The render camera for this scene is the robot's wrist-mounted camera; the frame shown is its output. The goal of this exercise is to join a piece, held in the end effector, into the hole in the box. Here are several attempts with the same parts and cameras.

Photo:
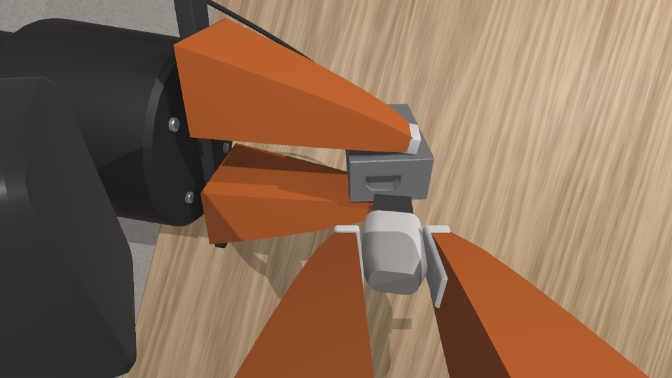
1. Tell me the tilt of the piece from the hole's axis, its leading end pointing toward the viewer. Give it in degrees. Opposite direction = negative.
-11
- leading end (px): (391, 203)
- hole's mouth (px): (382, 183)

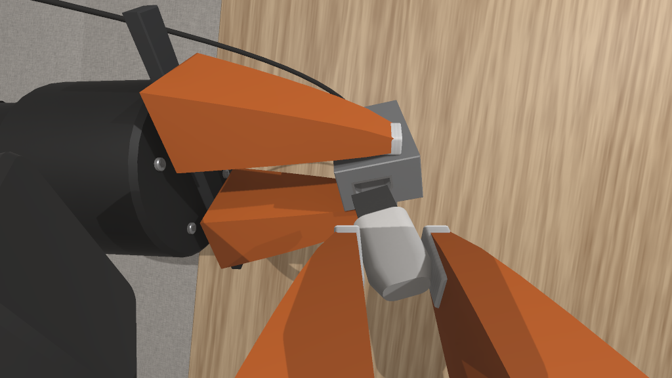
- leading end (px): (370, 197)
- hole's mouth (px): (373, 188)

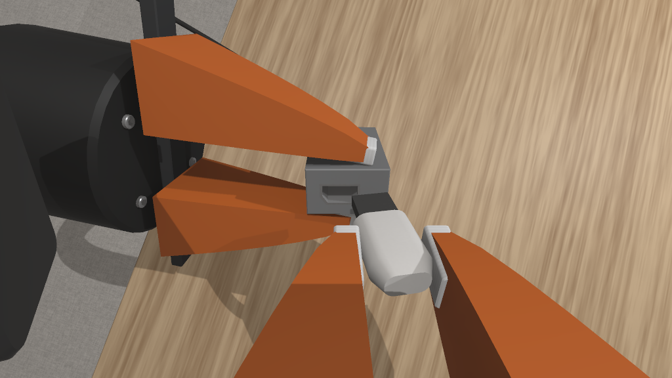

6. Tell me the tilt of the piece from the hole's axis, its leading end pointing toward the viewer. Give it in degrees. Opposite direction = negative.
3
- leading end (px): (369, 201)
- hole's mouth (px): (339, 194)
